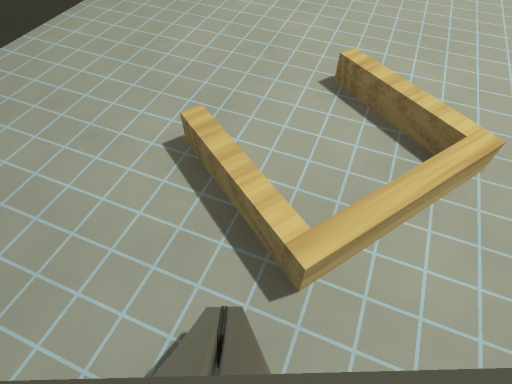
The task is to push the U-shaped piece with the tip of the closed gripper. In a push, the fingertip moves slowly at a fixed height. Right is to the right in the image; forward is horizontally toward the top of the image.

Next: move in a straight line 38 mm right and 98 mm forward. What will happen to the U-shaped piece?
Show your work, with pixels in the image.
The push goes from [224, 320] to [301, 147].
In the image, it goes mostly up.
The center of mass is at [352, 158].
The push's line passes left of the center of mass.
Pushing up, left of the center of mass, turns it clockwise.
Answer: It slides, and turns clockwise by about 15° (seen from above).
